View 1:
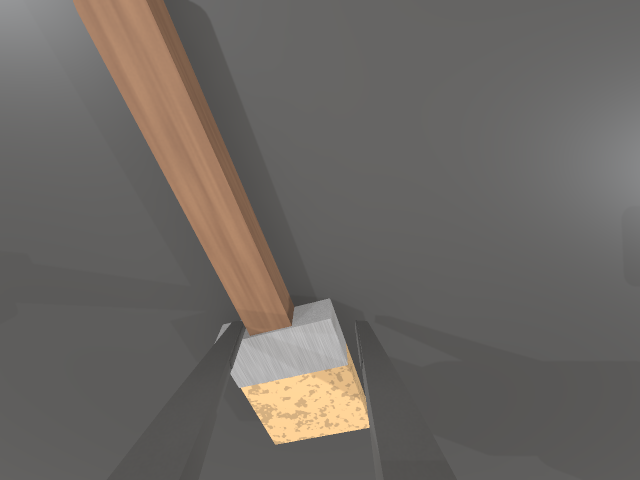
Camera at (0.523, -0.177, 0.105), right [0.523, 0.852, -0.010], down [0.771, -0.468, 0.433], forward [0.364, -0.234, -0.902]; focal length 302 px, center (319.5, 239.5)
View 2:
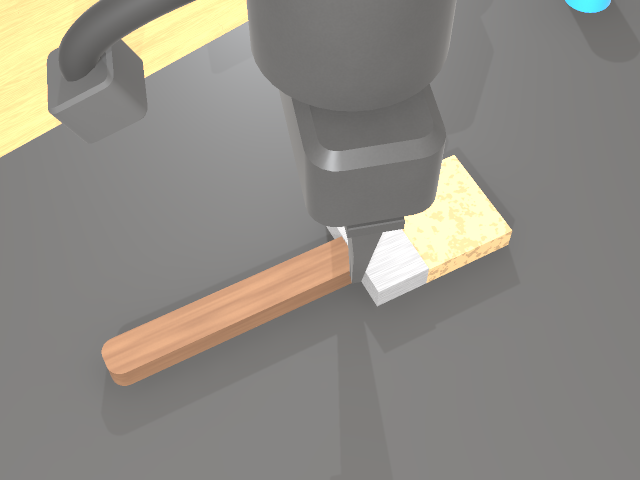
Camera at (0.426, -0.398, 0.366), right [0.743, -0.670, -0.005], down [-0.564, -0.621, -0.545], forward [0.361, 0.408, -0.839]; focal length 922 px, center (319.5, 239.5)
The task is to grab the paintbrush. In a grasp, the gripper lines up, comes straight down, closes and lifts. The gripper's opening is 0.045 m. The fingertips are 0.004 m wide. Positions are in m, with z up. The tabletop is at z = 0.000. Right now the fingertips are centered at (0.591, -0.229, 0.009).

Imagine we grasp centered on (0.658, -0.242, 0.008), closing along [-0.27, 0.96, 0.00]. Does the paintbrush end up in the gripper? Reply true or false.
false
